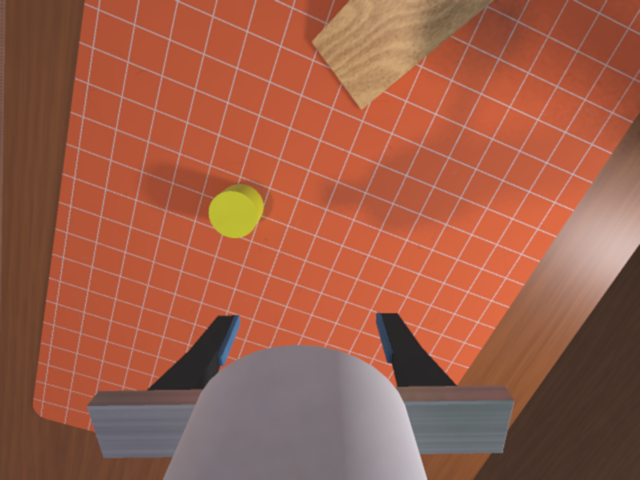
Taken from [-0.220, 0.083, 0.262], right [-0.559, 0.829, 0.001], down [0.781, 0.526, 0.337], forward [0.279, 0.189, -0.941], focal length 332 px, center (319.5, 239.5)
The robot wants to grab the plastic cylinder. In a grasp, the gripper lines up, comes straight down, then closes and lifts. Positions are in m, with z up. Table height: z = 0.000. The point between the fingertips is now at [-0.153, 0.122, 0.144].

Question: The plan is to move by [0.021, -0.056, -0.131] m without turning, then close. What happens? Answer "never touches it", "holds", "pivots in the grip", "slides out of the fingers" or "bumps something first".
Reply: holds

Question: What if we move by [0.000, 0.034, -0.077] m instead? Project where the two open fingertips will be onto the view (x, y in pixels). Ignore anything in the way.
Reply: [313, 277] and [399, 276]

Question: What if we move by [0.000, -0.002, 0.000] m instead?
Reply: [236, 317] and [372, 315]

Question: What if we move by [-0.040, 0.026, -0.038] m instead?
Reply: [342, 245] and [453, 243]

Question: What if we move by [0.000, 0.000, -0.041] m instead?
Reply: [257, 275] and [363, 273]

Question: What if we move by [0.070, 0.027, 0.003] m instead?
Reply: [215, 453] and [332, 452]

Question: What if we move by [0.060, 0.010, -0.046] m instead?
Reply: [222, 356] and [316, 355]

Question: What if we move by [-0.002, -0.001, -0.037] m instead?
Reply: [256, 274] and [365, 272]
